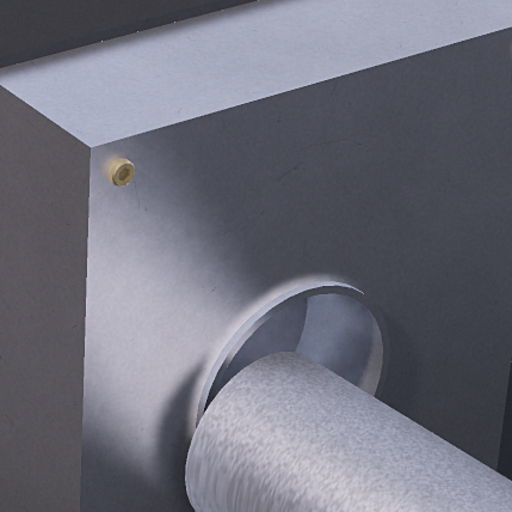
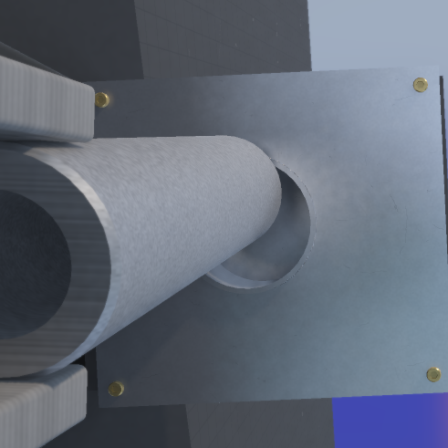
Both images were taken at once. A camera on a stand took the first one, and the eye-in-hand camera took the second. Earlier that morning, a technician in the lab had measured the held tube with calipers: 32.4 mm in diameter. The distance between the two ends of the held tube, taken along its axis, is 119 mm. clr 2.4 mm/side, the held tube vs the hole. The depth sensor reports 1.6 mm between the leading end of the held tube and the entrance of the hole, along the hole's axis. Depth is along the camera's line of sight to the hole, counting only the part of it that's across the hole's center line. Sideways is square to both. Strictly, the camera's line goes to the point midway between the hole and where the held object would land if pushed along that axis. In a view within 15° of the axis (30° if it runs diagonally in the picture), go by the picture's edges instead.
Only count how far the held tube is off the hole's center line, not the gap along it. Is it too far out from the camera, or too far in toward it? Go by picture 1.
Too far in toward the camera, 2.9 mm.
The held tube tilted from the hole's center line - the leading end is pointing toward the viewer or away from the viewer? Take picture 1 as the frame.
toward
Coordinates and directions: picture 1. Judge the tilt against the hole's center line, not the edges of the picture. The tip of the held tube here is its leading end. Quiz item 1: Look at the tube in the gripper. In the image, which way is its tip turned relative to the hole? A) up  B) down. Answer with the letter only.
B
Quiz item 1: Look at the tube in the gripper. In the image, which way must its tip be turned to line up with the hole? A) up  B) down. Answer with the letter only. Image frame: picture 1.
A
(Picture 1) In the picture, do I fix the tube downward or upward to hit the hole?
Fix it upward in the picture.
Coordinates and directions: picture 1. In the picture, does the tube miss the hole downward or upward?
It misses downward in the picture.
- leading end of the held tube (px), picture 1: (257, 439)
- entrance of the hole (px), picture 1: (297, 392)
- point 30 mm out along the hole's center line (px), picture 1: (416, 481)
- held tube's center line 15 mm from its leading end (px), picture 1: (320, 480)
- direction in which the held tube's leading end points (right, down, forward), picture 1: [-0.58, -0.37, 0.73]
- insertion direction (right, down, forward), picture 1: [-0.51, -0.40, 0.77]
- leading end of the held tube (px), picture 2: (224, 192)
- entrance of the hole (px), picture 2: (245, 224)
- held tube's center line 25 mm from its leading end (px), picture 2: (199, 200)
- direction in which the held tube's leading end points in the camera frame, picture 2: [-0.01, -0.10, 0.99]
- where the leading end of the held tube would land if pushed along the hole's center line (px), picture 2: (226, 192)
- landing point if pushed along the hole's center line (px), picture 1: (251, 434)
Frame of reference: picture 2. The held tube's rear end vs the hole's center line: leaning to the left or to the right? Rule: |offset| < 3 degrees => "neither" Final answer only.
neither
